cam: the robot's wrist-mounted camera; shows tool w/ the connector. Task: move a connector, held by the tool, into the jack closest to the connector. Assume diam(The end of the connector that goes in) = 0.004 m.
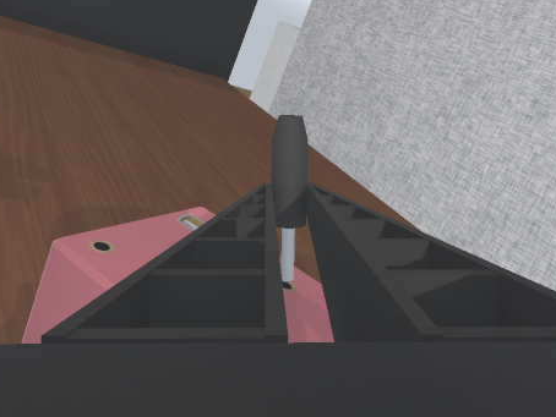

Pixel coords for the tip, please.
[287, 280]

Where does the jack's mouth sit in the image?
[285, 285]

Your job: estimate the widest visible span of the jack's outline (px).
14

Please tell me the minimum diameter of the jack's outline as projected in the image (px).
7

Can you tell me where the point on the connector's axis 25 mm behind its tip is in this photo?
[288, 201]

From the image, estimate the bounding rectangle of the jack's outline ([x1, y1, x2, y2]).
[278, 281, 291, 289]

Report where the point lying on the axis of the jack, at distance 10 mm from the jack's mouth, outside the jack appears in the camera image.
[297, 257]

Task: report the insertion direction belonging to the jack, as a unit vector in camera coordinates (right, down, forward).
[-0.37, 0.90, 0.22]

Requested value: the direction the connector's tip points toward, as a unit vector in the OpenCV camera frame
[-0.02, 0.99, 0.11]

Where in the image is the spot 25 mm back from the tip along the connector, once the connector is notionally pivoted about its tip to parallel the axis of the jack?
[317, 209]

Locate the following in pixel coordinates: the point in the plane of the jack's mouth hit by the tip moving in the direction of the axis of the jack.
[285, 285]

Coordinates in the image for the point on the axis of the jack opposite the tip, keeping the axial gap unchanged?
[287, 280]

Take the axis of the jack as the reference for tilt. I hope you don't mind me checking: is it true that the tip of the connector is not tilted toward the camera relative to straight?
No

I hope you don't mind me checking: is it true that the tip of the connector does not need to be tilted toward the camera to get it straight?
Yes

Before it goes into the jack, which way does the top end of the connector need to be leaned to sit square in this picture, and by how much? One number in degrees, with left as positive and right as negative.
-21°
